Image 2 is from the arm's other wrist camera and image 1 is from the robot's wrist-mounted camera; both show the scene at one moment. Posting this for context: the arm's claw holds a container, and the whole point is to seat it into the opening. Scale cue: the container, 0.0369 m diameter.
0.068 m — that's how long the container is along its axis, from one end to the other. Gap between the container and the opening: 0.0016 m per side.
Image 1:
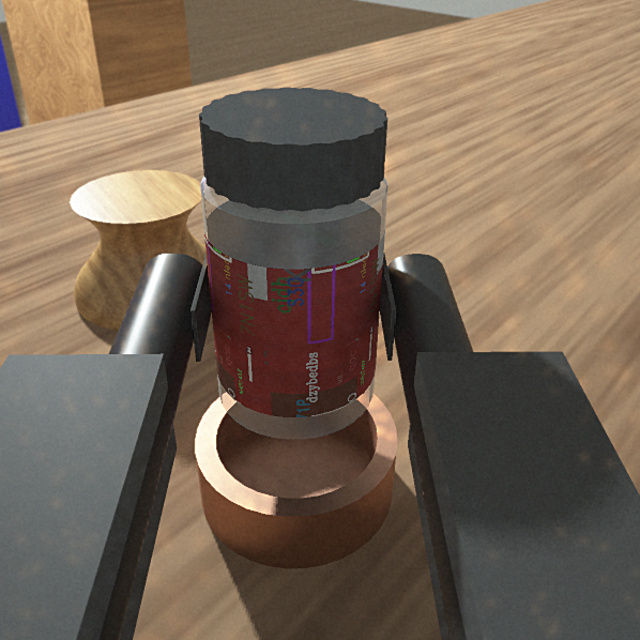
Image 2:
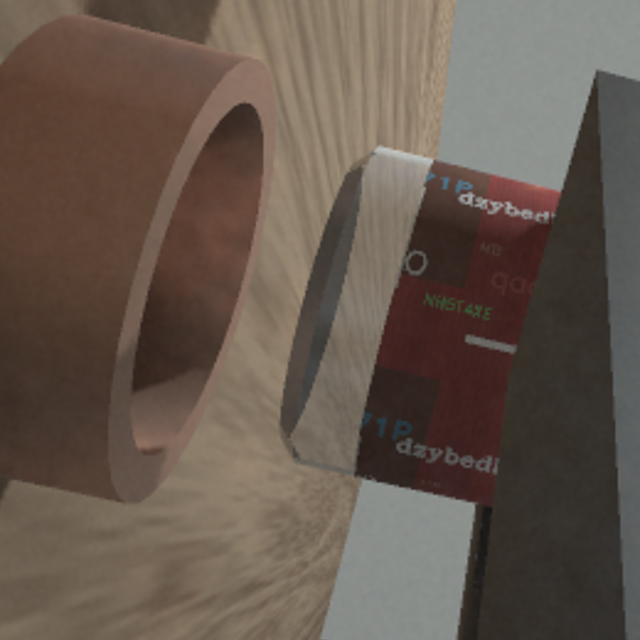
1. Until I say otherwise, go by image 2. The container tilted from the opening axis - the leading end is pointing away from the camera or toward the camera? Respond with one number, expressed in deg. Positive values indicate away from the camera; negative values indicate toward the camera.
0
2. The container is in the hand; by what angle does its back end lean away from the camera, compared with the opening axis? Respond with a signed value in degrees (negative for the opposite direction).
0
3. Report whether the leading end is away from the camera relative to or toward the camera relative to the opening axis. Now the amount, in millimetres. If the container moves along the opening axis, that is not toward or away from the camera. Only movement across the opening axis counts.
Away, 1 mm
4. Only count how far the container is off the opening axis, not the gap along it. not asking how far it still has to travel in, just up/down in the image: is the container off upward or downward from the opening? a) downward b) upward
b
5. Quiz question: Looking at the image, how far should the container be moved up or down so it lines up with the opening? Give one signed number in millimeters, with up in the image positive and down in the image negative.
-1 mm
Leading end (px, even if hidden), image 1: (297, 389)
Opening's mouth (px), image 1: (297, 433)
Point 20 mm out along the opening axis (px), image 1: (296, 370)
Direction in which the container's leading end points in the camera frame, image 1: [-0.03, 0.85, 0.52]
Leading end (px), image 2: (324, 298)
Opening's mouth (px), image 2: (206, 276)
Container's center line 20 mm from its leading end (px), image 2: (494, 338)
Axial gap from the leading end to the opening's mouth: 13 mm
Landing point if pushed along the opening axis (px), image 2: (210, 271)
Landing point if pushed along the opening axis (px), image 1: (297, 429)
